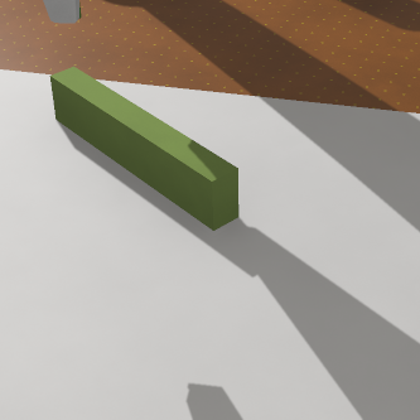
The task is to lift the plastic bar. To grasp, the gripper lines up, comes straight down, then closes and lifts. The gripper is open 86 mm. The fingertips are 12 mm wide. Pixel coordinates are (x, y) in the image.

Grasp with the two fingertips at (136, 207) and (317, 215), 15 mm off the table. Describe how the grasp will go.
A finger catches its edge, and pushes it aside.
